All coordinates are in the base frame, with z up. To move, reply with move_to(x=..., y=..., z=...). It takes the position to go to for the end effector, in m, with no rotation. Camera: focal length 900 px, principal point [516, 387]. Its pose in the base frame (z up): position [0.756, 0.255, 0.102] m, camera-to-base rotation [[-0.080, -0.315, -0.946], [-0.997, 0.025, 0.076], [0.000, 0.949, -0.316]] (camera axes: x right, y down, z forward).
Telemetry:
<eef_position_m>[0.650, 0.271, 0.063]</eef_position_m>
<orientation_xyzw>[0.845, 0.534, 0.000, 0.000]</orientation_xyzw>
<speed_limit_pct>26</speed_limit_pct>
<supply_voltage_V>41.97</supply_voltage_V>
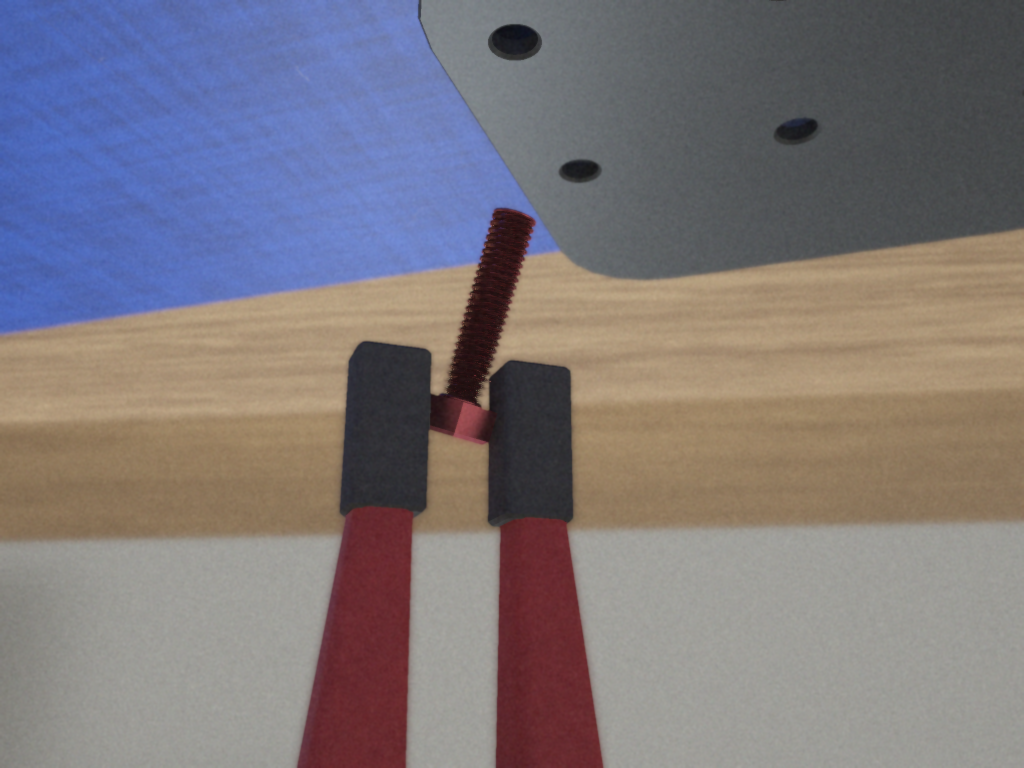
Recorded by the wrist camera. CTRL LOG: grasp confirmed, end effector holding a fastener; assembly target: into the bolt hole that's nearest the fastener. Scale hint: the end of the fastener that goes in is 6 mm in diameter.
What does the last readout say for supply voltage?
41.97 V

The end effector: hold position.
move_to(x=0.650, y=0.271, z=0.063)

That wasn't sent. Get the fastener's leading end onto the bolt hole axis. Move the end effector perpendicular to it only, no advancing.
move_to(x=0.651, y=0.271, z=0.063)
